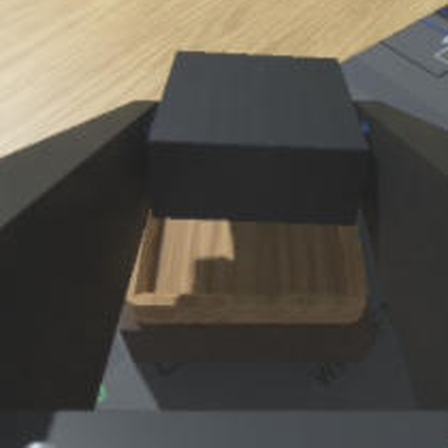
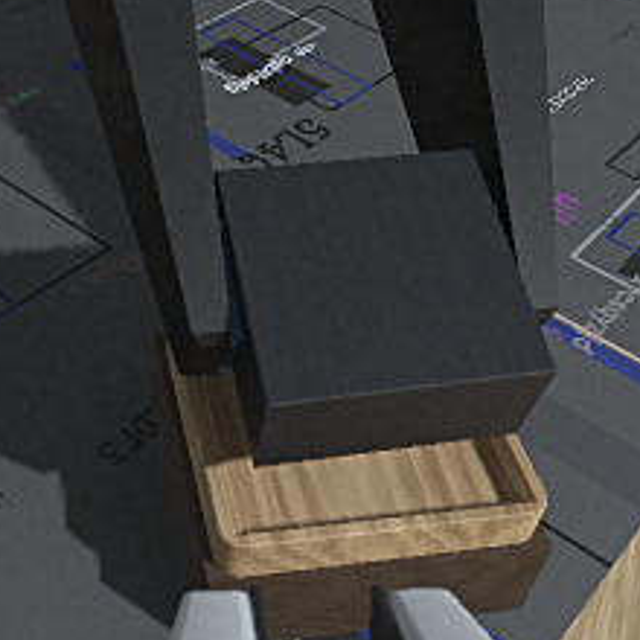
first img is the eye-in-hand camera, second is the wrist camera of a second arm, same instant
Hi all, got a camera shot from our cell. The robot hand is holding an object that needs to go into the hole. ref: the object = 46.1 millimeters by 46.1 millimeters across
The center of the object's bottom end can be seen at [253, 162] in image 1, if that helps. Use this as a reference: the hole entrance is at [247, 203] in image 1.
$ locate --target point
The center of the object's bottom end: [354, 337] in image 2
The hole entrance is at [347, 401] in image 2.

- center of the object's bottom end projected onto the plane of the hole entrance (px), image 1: [254, 202]
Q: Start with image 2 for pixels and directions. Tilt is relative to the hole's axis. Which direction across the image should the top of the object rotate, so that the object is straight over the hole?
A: Left
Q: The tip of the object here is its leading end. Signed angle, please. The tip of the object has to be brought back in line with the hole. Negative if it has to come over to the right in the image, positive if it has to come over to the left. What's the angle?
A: -3°
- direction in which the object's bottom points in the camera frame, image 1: [-0.06, 0.87, 0.50]
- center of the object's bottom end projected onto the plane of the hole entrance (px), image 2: [338, 404]
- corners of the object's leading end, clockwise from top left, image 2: [206, 248], [441, 225], [514, 434], [253, 469]
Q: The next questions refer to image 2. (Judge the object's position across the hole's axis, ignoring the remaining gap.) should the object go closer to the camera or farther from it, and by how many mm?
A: farther from the camera, 1 mm
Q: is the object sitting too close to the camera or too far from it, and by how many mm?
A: too close to the camera, 1 mm
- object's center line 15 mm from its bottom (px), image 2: [371, 288]
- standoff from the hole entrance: 17 mm
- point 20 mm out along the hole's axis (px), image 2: [366, 325]
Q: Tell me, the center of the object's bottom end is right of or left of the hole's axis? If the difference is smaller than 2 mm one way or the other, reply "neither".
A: neither
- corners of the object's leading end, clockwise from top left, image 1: [177, 114], [328, 121], [355, 227], [151, 219]
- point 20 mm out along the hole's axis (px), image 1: [246, 157]
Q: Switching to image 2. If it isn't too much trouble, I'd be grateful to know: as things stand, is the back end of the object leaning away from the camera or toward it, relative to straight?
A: Toward
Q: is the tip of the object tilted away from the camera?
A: yes
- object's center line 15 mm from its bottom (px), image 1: [257, 114]
